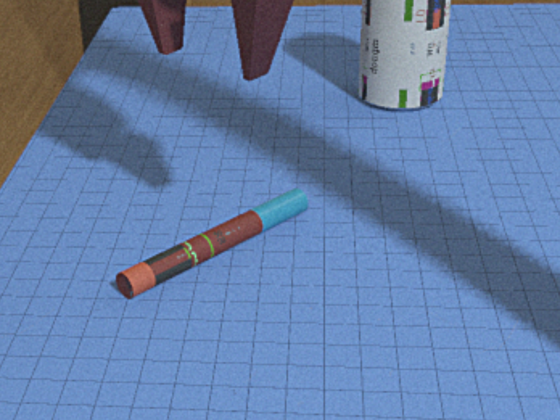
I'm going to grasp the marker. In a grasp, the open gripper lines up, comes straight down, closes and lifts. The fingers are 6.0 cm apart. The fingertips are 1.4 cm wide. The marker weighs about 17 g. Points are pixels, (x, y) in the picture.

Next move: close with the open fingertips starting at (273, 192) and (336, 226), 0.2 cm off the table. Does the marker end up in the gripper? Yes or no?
Yes
